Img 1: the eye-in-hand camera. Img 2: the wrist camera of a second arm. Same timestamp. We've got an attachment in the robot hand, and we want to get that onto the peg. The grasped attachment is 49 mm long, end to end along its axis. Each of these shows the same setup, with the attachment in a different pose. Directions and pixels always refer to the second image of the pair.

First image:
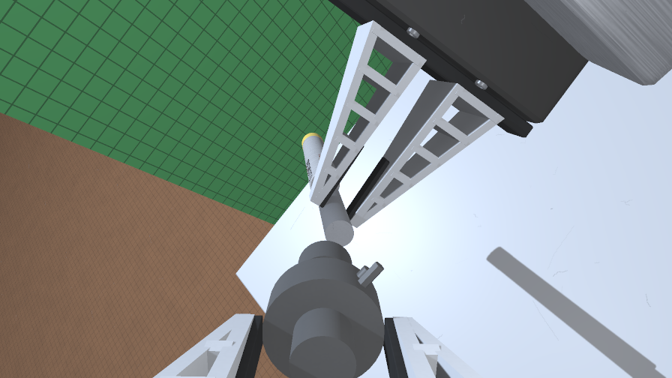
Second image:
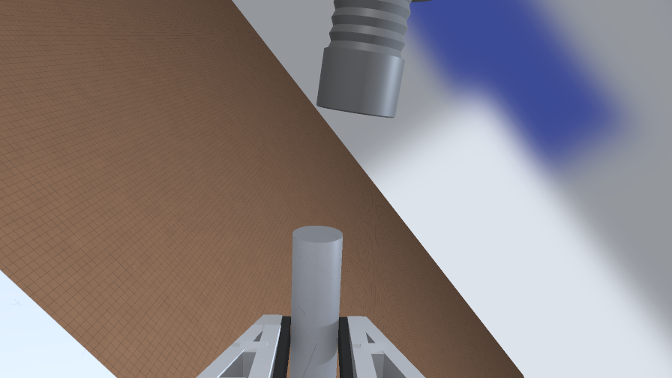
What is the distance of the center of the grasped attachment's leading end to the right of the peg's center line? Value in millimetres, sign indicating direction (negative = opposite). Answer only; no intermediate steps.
7.2

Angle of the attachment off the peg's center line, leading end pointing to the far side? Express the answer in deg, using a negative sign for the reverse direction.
-1

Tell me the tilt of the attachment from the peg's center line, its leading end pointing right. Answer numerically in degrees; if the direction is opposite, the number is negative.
-6

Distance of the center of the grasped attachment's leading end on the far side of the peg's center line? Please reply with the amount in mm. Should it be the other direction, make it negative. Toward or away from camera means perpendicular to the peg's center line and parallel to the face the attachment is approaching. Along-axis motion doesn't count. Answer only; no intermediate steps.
3.6

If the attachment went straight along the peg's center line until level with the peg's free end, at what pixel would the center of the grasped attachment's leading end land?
x=349, y=229

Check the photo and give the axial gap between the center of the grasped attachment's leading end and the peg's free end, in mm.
27.2

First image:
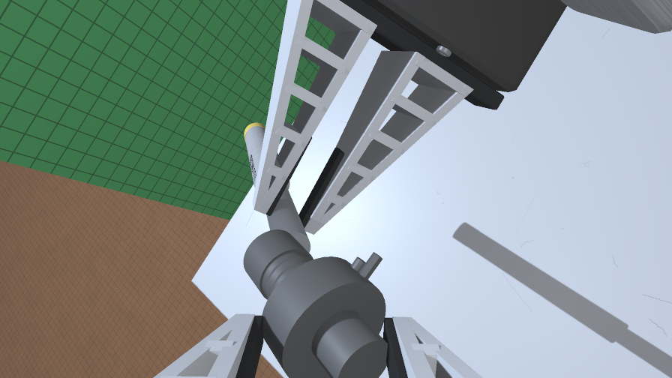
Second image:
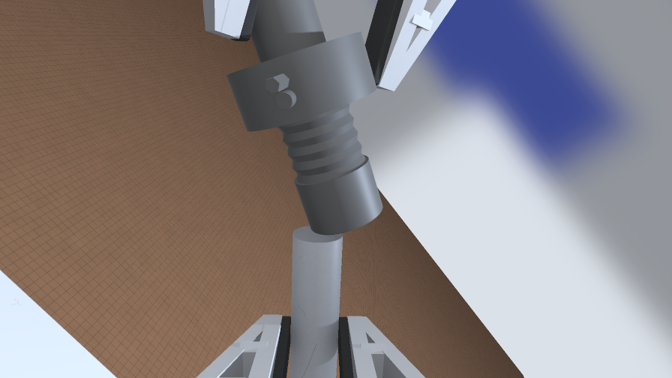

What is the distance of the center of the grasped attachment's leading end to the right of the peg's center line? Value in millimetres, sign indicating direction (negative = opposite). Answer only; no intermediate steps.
6.4

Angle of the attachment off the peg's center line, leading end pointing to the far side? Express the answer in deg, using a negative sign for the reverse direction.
5

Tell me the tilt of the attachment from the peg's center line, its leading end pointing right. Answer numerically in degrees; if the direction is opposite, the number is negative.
20

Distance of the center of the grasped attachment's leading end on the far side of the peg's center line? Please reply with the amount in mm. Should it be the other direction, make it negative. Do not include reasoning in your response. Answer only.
3.6

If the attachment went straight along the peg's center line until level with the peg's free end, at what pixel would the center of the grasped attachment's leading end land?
x=346, y=229

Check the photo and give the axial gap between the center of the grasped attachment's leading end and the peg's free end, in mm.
3.0

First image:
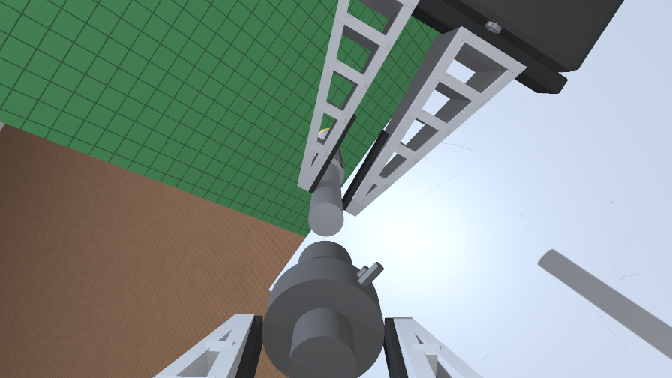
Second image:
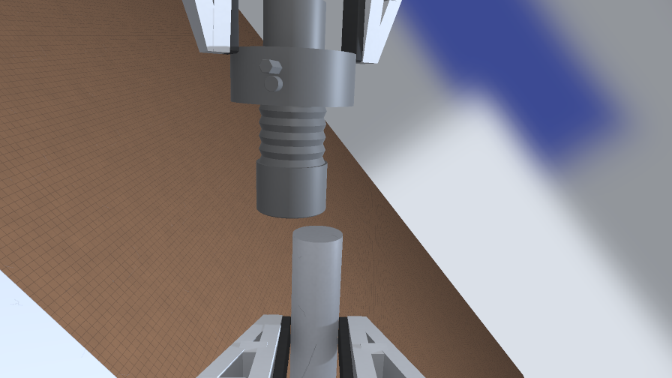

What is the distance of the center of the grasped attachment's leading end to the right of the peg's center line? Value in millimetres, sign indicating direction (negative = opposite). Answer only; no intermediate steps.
-6.5

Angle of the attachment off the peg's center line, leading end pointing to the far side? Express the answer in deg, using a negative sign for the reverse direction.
0

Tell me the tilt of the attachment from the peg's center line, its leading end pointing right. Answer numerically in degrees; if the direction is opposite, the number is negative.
0

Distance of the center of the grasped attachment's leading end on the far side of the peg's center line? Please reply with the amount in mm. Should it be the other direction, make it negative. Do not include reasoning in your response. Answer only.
13.3

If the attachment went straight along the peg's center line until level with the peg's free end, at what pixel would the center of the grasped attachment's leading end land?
x=291, y=215

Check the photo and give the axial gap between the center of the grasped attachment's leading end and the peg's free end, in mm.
1.8

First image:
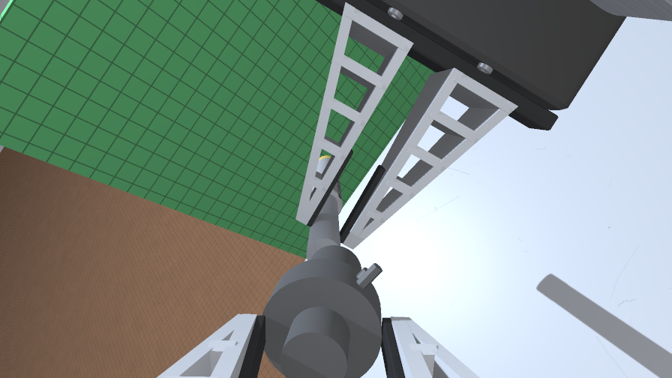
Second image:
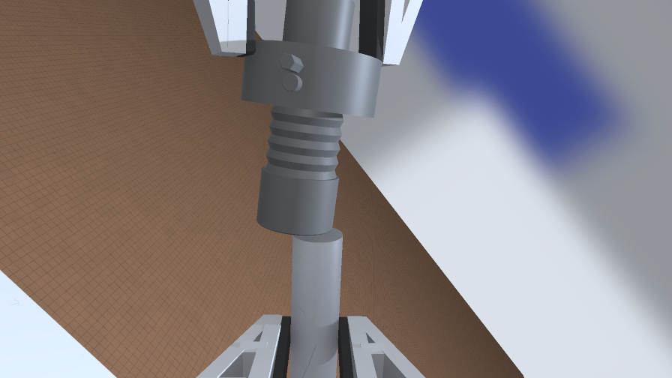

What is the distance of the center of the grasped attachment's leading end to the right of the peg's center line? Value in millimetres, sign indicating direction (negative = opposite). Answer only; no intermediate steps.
-5.3

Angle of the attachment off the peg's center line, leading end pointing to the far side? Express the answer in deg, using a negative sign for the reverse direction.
-3

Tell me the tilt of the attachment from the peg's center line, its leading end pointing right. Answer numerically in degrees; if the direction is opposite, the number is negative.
-5

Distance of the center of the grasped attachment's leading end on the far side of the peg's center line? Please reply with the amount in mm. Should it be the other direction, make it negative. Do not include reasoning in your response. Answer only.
2.6

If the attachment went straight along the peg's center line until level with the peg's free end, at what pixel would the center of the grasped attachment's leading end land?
x=294, y=229

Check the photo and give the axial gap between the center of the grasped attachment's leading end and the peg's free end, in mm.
1.3

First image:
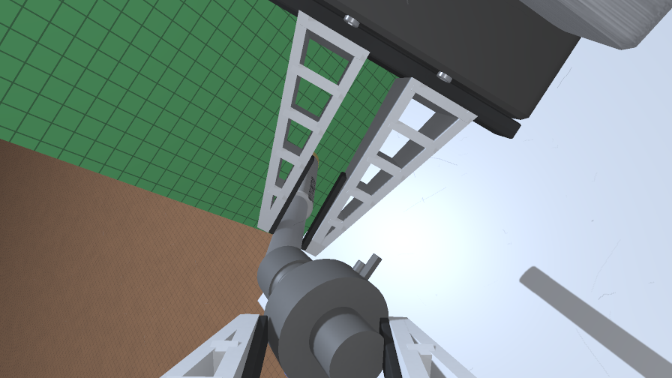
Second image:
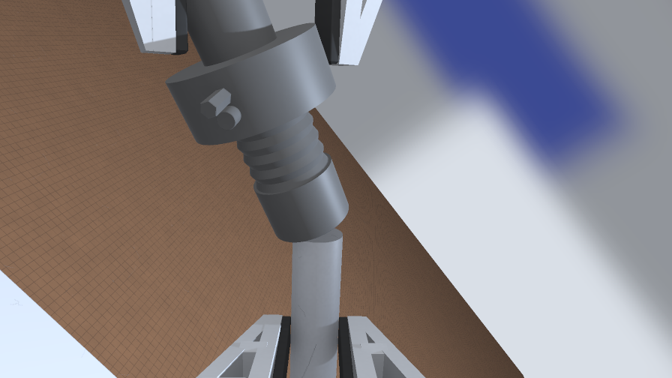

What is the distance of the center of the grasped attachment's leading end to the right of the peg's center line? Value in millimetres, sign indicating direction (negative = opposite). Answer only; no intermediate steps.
-1.4

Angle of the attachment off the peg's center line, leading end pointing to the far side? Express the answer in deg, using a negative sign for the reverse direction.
13

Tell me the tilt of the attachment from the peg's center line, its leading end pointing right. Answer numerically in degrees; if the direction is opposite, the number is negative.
21

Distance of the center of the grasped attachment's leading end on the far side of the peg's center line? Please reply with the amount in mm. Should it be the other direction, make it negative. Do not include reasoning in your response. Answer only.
-0.6

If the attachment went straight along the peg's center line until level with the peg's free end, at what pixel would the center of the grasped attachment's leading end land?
x=311, y=234

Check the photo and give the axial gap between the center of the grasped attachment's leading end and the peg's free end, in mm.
3.7

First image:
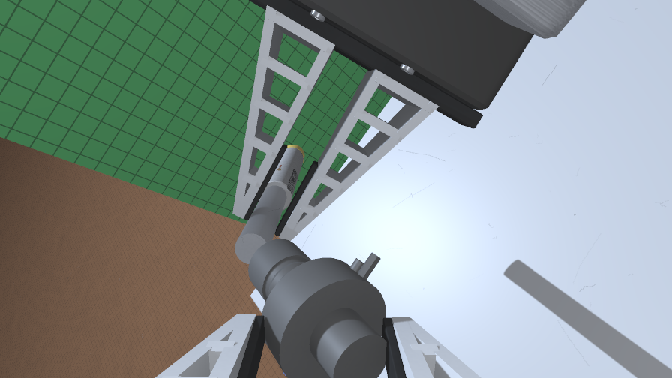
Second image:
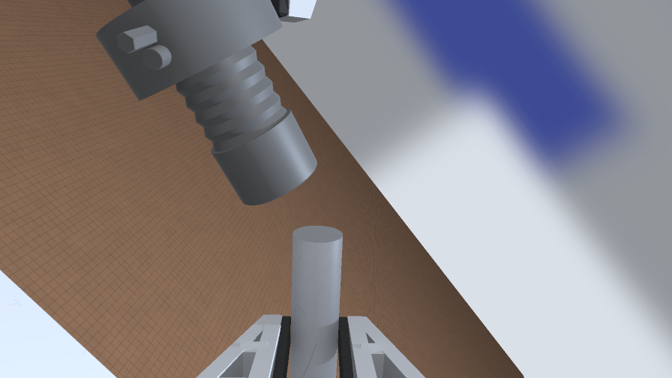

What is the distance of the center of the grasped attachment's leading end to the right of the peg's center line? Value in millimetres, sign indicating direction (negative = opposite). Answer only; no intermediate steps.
-8.4

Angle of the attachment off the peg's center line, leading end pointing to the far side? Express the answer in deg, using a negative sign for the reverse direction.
10

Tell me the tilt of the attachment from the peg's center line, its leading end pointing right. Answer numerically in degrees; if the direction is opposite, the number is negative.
28

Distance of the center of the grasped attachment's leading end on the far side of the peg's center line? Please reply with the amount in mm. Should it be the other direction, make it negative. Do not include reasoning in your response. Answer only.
-4.6

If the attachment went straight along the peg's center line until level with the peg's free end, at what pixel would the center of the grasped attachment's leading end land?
x=279, y=240

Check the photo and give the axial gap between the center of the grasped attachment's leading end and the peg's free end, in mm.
13.0
